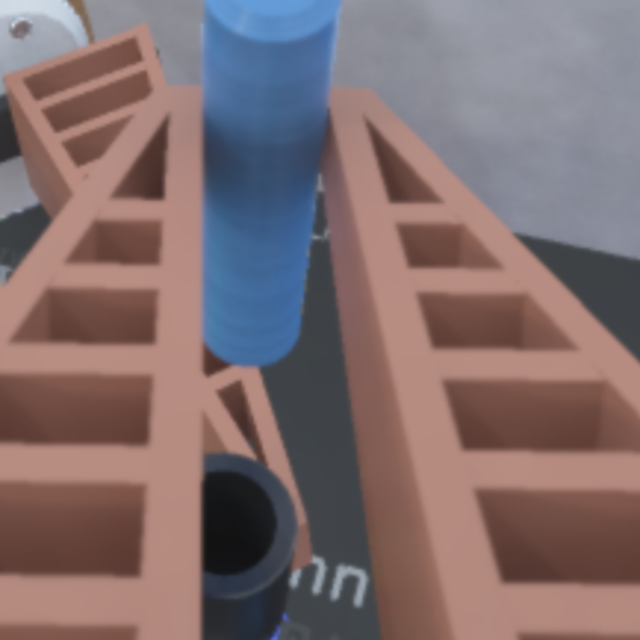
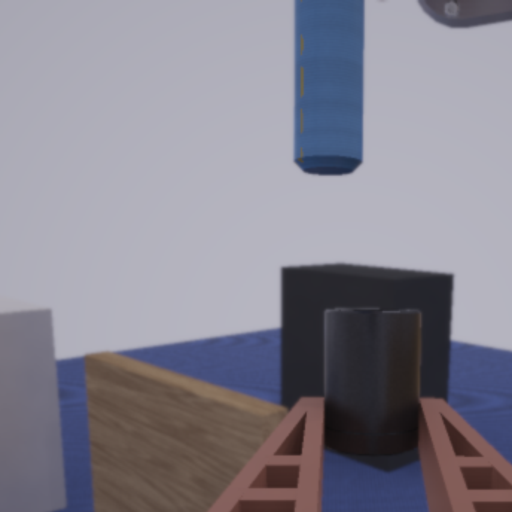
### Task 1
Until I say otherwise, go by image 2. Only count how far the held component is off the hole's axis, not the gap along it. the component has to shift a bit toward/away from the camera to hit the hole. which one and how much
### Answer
away, 12.0 mm
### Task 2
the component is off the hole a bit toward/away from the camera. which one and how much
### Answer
toward, 12.0 mm
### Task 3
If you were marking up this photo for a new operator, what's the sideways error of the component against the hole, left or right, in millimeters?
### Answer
Left, 8.8 mm
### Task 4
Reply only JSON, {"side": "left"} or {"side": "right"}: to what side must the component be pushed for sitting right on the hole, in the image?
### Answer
{"side": "right"}
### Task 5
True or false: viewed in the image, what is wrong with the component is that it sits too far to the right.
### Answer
False
